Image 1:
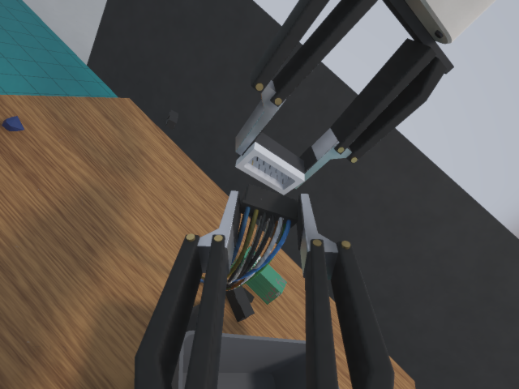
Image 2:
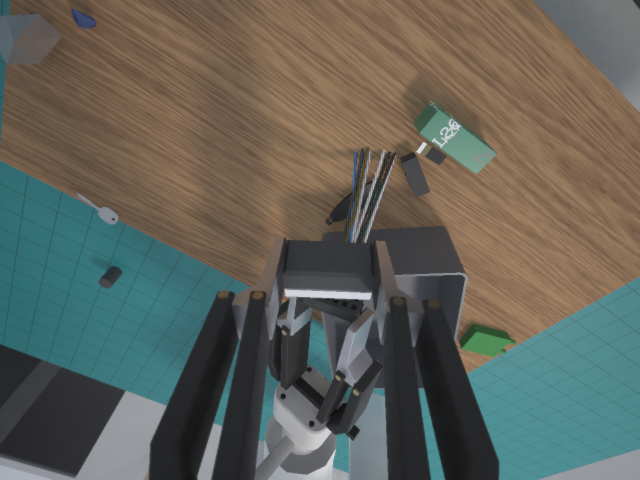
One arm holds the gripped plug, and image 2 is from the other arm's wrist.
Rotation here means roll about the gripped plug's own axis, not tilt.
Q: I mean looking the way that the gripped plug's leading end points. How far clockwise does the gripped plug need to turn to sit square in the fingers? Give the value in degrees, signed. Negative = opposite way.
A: -18.7
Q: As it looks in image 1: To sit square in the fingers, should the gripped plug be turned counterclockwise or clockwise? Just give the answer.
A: Counterclockwise
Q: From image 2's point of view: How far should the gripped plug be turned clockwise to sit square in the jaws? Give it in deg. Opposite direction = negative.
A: 18.7
